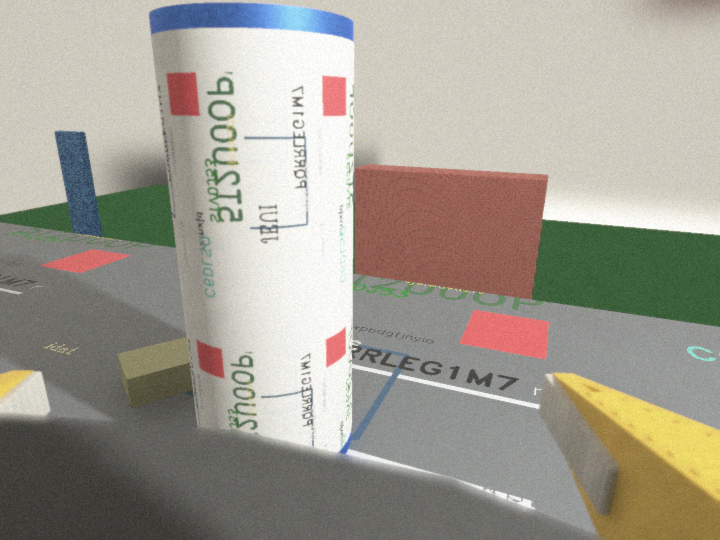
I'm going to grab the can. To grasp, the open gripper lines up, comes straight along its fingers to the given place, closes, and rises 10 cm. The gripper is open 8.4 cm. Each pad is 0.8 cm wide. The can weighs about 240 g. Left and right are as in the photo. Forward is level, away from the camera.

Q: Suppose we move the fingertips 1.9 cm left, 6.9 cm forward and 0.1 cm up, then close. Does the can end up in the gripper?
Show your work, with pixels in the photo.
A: Open fingertips: (123, 259) and (399, 261)
Their height above the table: 6.8 cm
Way in: clear.
The fingers overlap it by 2.2 cm from their tips.
Width at the pads: 5.1 cm
Once gripped, the pads press on it about 15° from head-on.
Weight: about 240 g
Center of mass: (268, 258)
The pads can hold that.
Answer: Yes

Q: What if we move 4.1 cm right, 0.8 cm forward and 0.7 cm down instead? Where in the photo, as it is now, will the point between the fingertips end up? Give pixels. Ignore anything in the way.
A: (514, 403)
